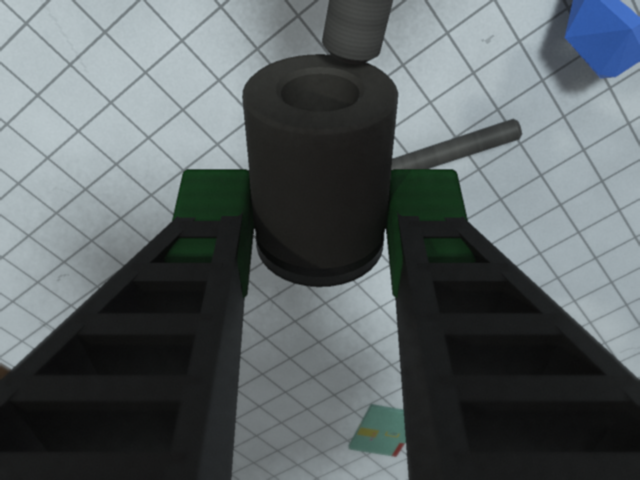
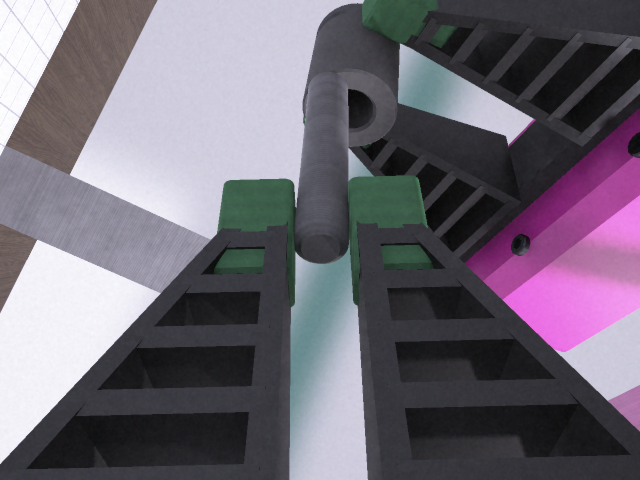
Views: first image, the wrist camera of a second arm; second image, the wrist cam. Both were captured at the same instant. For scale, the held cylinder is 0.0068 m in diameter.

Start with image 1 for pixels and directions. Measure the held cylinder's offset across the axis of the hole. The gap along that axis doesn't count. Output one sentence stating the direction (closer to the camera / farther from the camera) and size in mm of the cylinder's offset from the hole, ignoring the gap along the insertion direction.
The cylinder is 5.8 mm farther from the camera.

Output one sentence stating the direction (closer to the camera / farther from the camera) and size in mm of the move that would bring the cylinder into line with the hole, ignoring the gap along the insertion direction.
Move it 5.8 mm closer to the camera.

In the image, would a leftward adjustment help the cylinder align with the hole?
Yes

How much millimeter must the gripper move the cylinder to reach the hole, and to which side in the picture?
3.2 mm to the left

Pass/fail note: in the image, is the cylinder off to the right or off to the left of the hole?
Off to the right

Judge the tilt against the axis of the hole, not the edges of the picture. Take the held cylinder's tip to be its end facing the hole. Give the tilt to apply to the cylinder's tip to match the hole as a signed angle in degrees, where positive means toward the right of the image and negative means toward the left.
+9°
